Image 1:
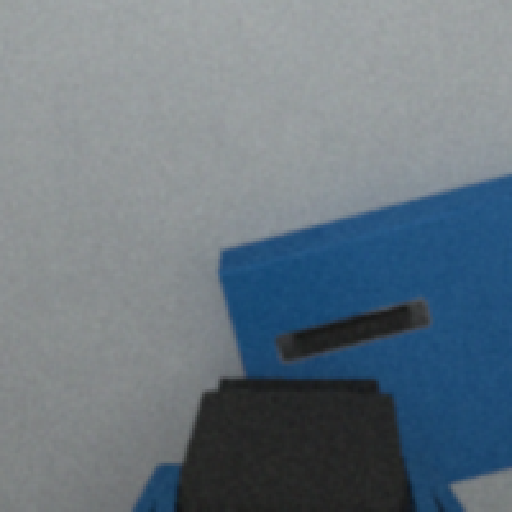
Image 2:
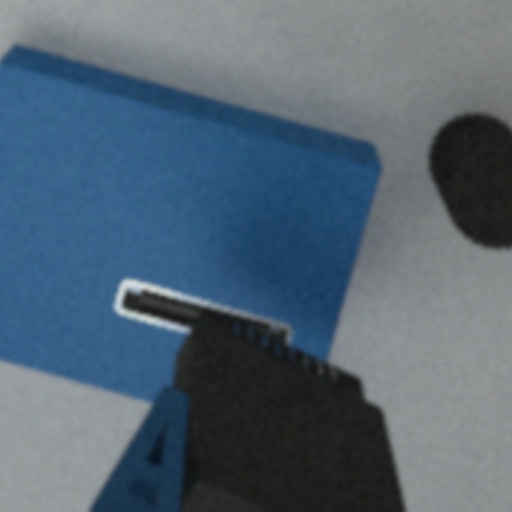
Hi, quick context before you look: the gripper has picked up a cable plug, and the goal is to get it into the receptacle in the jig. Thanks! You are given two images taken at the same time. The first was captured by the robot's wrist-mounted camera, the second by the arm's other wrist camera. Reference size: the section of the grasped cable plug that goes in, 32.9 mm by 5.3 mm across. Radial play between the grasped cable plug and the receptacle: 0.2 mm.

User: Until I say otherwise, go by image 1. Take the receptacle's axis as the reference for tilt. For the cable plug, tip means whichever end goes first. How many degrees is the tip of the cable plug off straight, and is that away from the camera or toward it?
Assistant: 4.3°, away from the camera
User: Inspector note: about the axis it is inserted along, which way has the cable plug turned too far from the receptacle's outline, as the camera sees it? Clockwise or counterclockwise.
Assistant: clockwise
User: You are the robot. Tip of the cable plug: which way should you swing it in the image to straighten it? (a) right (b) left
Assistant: b
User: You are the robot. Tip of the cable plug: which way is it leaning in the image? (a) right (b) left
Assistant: a
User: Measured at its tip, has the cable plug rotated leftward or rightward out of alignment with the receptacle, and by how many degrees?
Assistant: Rightward, 4.3°
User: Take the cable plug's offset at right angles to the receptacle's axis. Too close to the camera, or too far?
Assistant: Too far.
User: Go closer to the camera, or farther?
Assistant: Closer.
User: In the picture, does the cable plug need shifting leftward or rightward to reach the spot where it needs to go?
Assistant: It needs shifting rightward.
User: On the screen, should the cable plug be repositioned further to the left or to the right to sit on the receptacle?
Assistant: It should be repositioned further to the right.
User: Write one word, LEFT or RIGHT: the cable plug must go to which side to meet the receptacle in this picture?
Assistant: RIGHT
